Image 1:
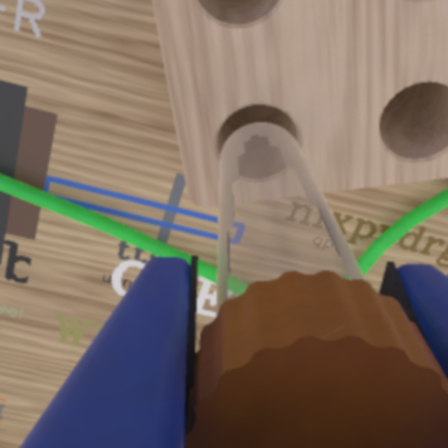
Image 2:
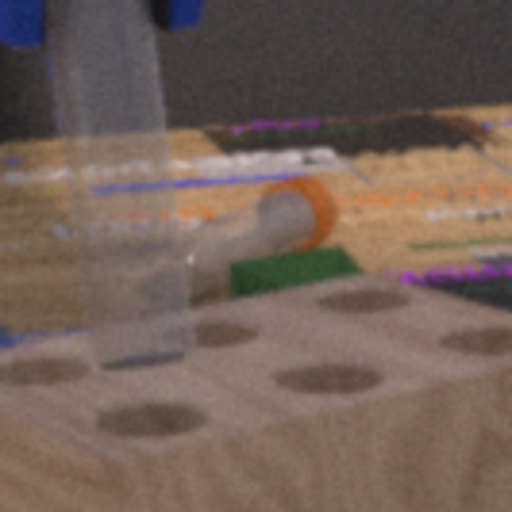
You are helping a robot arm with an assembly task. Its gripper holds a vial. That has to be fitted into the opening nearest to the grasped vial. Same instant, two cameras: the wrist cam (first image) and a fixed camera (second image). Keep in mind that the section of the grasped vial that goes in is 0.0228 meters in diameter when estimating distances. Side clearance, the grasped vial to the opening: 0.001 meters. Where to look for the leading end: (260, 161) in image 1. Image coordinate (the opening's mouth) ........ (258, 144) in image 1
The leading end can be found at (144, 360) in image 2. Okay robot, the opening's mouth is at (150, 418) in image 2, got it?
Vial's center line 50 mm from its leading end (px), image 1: (277, 237)
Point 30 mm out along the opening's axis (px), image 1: (267, 195)
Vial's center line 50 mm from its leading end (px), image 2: (112, 135)
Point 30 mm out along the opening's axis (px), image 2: (145, 288)
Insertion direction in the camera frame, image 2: [0.07, 0.95, 0.30]
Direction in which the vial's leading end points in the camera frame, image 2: [0.15, 0.98, 0.14]
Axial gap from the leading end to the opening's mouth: 13.3 mm
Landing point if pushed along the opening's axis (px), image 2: (146, 417)
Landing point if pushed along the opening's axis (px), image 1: (256, 141)
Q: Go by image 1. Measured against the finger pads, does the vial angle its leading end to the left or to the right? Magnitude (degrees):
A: Right, 2°
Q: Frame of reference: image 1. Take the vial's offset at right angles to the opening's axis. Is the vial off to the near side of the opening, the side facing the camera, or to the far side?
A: near
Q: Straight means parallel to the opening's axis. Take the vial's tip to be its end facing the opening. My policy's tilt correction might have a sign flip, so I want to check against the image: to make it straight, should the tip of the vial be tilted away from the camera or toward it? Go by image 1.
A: The tip should be tilted toward the camera.
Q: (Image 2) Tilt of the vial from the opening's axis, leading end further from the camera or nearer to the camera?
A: Nearer
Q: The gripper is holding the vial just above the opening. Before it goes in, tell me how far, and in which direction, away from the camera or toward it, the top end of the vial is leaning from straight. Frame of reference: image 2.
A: 9 degrees, away from the camera
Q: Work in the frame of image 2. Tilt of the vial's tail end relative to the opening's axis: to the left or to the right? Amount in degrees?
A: Left, 6°
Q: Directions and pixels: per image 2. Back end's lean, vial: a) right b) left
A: b
